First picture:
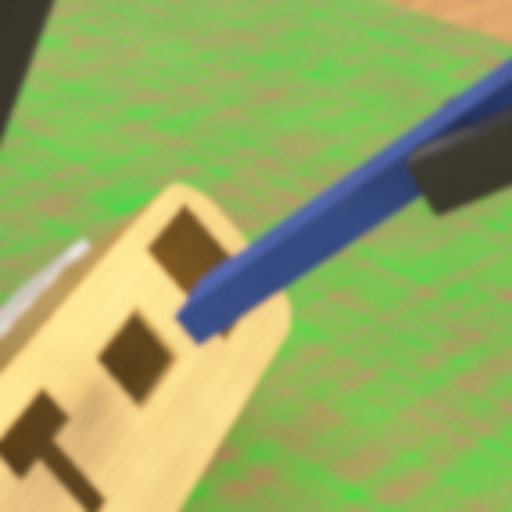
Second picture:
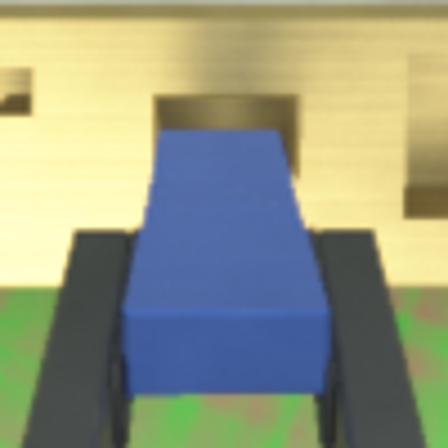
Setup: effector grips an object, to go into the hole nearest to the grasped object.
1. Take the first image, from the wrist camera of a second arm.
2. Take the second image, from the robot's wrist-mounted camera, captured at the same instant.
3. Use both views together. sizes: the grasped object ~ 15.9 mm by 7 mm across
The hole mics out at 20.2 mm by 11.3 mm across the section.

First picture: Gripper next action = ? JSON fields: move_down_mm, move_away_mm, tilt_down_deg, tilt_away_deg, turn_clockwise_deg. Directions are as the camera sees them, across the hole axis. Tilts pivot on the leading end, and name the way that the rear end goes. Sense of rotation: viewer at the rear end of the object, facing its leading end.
{"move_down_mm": 0.4, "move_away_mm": 1.3, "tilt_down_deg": 0, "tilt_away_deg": 0, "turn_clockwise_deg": 0}
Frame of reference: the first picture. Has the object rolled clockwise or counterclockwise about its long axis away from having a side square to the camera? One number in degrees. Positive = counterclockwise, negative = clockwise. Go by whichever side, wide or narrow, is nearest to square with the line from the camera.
10
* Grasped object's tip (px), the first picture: (198, 313)
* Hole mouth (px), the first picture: (139, 356)
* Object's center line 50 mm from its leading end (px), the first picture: (421, 158)
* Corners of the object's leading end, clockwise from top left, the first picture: (199, 280), (224, 308), (197, 348), (171, 318)
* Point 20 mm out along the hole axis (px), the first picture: (216, 303)
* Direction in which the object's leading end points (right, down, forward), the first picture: [-0.61, 0.50, 0.61]
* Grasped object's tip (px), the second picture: (218, 155)
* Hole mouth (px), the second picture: (226, 137)
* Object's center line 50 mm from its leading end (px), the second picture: (222, 250)
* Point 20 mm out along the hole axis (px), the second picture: (227, 164)
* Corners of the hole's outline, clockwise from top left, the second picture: (157, 99), (295, 99), (294, 175), (158, 175)
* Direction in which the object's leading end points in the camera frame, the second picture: [-0.01, -0.24, 0.97]
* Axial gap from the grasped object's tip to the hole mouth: 16.6 mm
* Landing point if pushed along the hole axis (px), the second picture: (218, 133)
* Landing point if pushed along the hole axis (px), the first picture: (135, 357)
